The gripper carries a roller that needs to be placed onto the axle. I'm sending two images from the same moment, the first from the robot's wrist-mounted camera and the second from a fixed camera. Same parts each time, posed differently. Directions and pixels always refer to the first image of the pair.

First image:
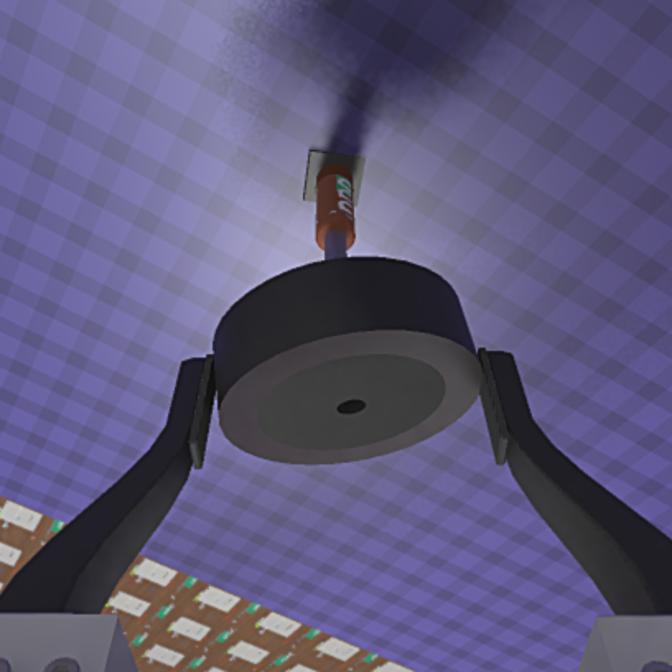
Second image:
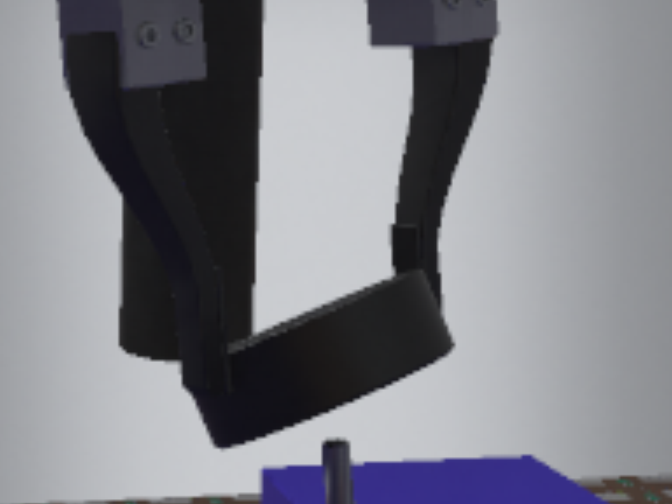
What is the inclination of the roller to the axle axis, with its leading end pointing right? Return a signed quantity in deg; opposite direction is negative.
-9

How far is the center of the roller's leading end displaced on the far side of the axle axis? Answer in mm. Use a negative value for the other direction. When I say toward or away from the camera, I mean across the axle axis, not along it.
-1.1

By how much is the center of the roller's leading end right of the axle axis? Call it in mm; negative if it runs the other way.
0.0

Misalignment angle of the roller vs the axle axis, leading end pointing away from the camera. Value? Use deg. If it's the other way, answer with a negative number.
-18
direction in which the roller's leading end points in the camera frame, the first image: [-0.13, -0.81, 0.57]

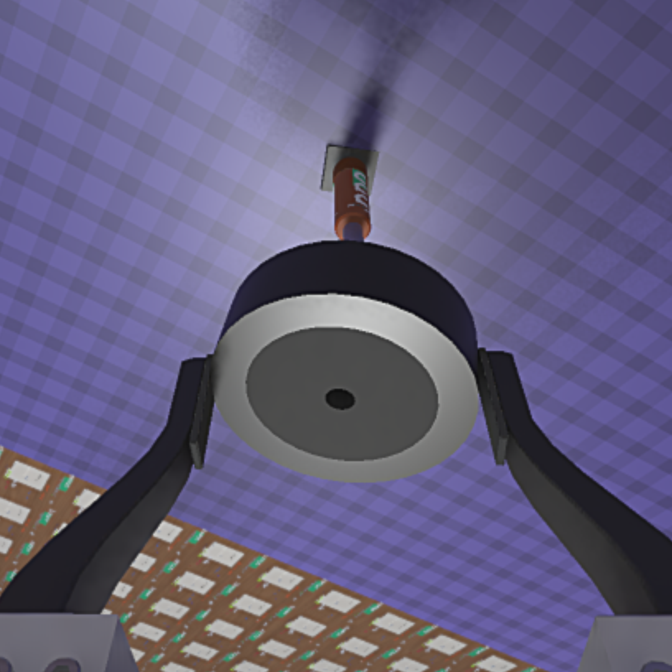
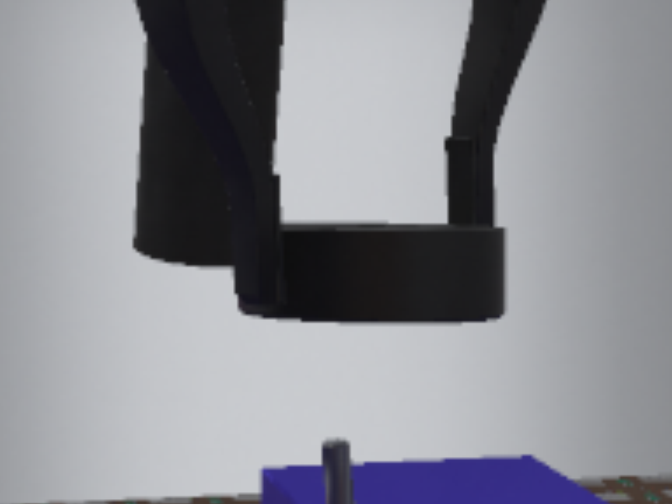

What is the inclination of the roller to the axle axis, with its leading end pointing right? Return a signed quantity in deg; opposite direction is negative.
8

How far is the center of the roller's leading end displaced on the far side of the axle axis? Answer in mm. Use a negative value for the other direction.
-9.8

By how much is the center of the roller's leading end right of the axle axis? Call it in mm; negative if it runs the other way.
-1.6

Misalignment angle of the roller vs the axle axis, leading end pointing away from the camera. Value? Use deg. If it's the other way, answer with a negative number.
0
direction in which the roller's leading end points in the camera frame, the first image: [0.17, -0.65, 0.74]
